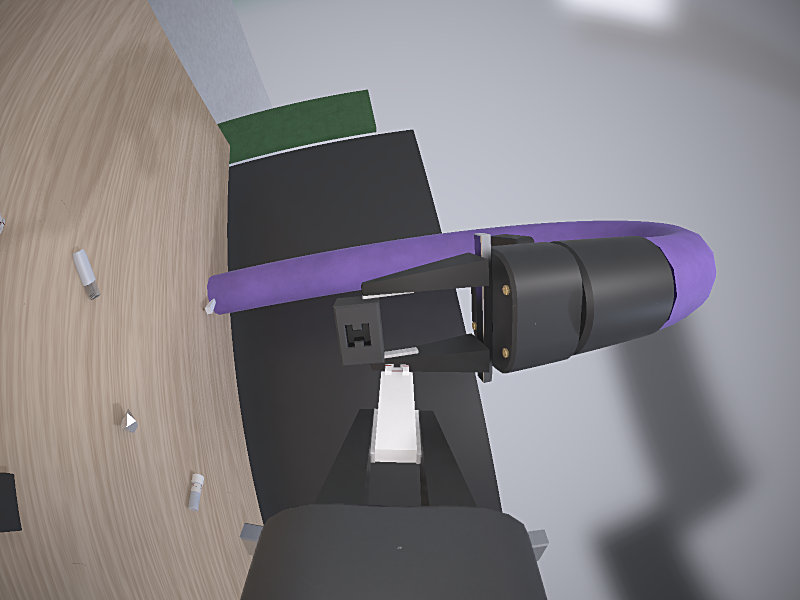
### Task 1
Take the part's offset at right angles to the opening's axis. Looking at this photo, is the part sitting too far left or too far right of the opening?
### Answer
It's sitting too far right.
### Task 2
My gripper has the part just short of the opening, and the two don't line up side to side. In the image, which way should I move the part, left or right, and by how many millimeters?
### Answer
Left, 20 mm
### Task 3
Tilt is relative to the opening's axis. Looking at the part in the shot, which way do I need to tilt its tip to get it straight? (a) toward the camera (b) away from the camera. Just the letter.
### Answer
b
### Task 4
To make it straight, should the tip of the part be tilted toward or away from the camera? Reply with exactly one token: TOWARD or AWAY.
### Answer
AWAY
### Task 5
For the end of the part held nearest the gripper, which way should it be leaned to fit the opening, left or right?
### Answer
right
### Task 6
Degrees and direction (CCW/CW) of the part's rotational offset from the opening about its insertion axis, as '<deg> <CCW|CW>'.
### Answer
6 CW
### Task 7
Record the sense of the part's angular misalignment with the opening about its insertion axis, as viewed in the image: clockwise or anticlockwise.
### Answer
clockwise
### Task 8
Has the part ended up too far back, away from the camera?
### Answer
Yes
